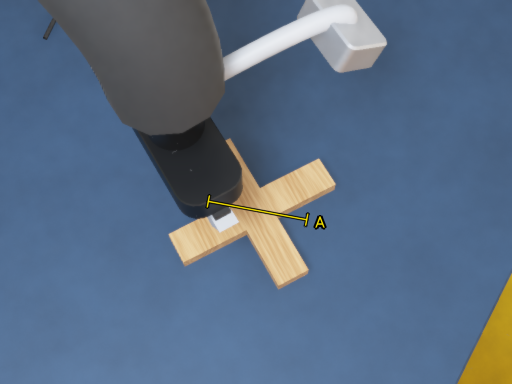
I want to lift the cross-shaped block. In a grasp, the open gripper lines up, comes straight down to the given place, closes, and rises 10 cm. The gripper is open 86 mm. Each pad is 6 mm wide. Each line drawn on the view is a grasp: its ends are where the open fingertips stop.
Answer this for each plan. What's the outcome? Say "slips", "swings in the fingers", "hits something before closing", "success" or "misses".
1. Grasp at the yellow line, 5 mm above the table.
success
